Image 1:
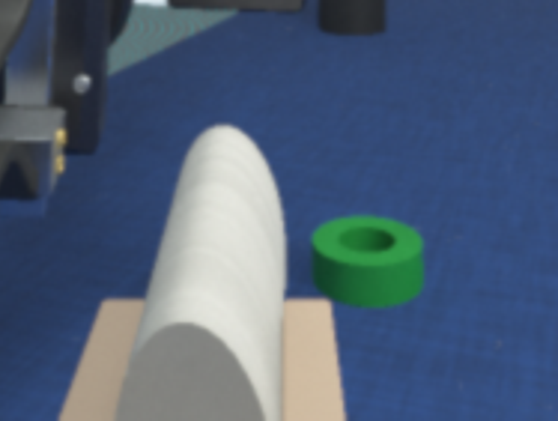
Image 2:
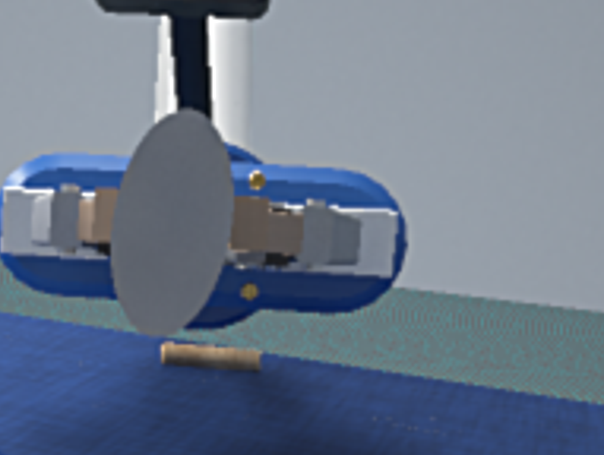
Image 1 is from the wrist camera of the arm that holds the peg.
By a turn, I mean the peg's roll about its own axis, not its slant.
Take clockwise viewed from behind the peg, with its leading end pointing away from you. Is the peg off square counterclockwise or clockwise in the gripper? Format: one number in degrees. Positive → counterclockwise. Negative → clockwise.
6
